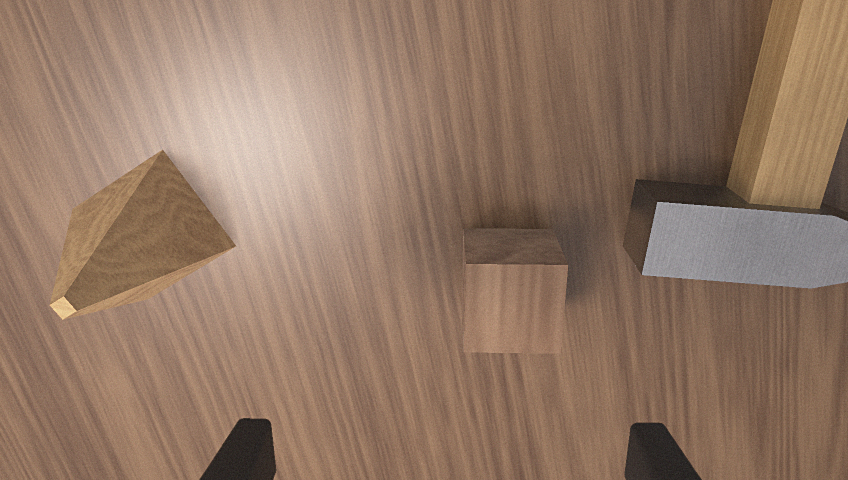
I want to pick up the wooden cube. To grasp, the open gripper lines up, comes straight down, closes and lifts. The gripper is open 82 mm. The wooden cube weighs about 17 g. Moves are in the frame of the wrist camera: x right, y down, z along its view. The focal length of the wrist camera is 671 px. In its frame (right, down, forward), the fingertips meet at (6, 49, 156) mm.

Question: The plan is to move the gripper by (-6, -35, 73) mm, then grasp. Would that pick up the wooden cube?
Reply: No

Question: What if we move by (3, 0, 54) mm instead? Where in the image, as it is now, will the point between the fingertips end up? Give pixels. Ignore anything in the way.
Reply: (451, 395)

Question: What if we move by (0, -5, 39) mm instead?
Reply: (444, 390)

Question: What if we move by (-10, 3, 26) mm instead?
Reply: (410, 429)

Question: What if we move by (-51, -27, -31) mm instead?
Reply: (180, 355)
